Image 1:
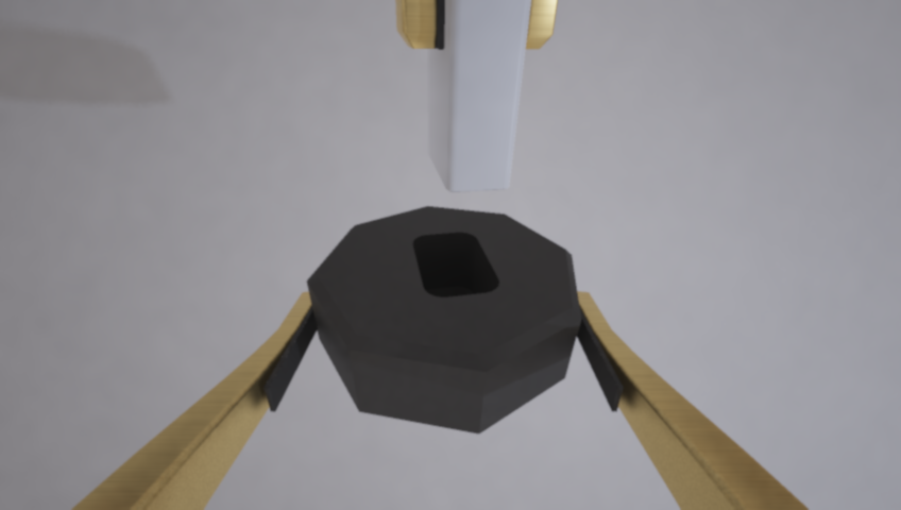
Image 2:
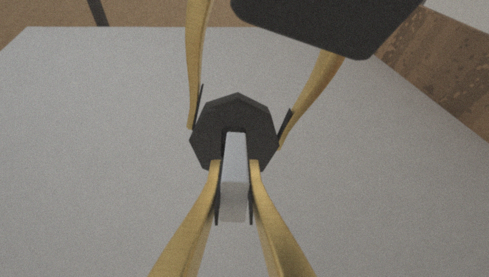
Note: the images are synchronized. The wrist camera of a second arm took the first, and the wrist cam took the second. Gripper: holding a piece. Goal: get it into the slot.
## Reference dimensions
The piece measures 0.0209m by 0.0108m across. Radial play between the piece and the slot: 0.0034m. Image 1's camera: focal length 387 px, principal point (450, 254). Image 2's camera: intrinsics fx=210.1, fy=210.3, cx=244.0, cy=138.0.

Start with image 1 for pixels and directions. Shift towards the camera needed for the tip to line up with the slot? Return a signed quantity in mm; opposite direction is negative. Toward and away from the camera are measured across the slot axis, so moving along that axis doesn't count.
-10.9
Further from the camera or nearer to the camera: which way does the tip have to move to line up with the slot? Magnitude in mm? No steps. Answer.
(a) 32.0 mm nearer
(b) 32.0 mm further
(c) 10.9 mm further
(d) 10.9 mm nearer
c
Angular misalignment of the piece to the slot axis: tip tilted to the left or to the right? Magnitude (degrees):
0°
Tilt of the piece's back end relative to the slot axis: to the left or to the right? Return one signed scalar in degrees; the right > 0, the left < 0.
0
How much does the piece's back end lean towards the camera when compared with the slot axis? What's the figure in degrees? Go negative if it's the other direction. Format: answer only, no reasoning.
0
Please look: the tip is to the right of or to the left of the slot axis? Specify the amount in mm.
Right, 1.7 mm
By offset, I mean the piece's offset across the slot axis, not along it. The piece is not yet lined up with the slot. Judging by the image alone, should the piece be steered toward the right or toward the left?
Toward the left
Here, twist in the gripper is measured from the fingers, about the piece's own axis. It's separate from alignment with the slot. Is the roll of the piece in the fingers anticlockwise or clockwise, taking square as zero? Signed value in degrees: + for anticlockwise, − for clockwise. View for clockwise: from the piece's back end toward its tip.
-4
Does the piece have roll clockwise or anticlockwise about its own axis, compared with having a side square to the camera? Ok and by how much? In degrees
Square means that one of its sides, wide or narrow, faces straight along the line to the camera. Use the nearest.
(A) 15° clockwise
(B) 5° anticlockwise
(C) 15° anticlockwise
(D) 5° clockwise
C
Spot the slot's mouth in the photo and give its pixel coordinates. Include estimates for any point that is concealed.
(452, 260)
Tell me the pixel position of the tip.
(464, 169)
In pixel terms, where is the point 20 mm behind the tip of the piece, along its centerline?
(470, 47)
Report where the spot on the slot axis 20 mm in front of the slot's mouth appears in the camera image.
(455, 184)
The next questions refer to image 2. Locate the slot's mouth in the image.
(233, 143)
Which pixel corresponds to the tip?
(235, 148)
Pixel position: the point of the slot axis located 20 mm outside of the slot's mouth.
(232, 157)
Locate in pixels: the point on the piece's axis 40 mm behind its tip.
(233, 193)
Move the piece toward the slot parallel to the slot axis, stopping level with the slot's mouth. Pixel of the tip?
(235, 130)
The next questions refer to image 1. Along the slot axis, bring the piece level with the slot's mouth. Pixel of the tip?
(459, 287)
